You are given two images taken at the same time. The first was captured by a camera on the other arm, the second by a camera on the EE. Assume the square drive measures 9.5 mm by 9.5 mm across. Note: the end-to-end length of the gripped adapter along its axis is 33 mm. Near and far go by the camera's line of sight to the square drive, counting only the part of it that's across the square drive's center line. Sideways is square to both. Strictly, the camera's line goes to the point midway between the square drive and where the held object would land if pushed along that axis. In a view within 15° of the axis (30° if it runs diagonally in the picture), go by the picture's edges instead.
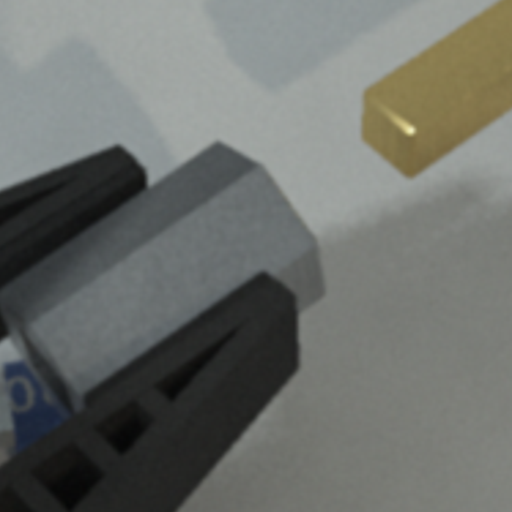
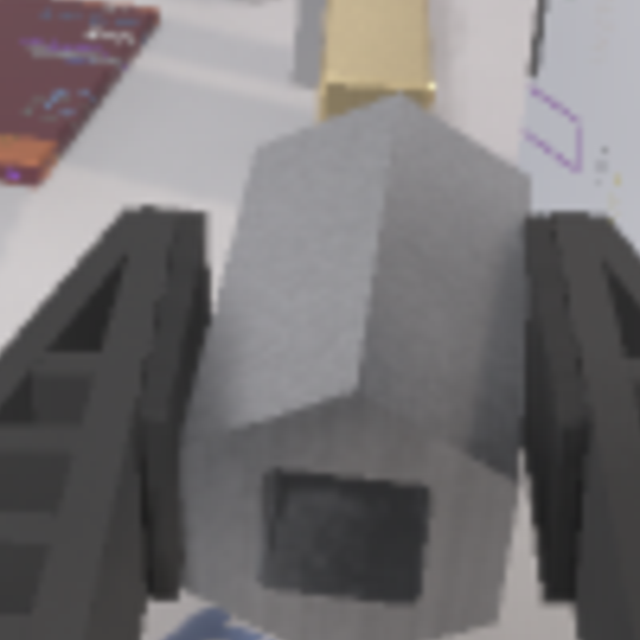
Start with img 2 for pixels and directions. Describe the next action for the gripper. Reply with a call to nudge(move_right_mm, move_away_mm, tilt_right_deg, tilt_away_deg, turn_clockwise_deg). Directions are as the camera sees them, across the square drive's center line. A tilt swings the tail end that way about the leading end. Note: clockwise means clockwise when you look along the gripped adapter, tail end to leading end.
nudge(-1.1, 1.1, 5, -8, 0)
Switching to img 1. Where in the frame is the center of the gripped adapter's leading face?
[273, 215]
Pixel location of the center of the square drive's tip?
[384, 136]
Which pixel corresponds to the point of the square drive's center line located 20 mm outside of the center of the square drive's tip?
[264, 219]
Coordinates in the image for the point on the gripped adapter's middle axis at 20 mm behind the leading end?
[139, 310]
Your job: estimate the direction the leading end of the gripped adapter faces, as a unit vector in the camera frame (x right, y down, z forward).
[0.80, -0.52, 0.31]
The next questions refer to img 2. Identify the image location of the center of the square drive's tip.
[372, 134]
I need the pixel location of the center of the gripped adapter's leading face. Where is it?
[387, 225]
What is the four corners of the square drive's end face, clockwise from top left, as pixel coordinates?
[325, 83], [428, 91], [418, 184], [318, 176]
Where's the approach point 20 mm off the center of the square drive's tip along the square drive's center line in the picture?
[371, 242]
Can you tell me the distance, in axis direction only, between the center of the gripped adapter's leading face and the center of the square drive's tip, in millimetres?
19.5
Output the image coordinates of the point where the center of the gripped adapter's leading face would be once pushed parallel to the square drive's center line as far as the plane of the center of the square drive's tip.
[386, 122]
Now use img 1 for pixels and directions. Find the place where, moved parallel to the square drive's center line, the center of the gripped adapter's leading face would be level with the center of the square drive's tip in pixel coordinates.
[390, 135]
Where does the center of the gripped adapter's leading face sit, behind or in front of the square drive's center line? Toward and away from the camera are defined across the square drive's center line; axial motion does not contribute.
In front
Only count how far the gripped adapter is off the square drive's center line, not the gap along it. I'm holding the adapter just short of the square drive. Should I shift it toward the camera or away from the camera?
I should shift it away from the camera.
